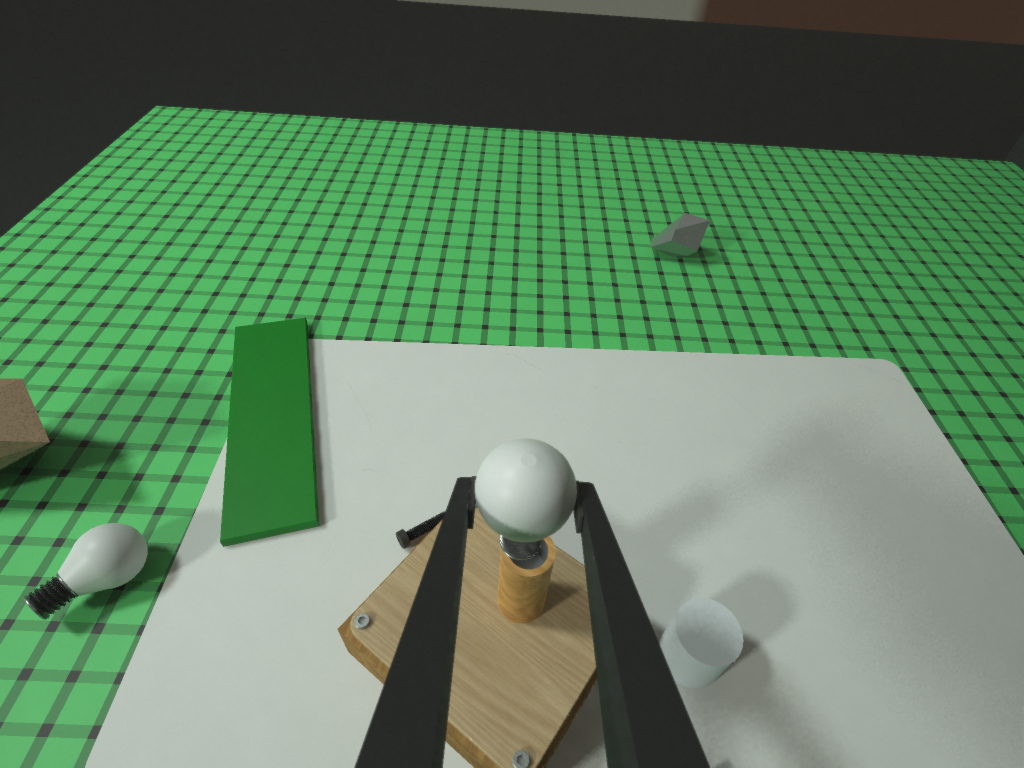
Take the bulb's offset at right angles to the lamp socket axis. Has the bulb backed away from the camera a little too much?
No
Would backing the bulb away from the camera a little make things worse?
No
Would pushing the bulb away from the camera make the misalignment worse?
No
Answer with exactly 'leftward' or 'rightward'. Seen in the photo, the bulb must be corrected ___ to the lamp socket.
rightward
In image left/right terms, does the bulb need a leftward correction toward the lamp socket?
No
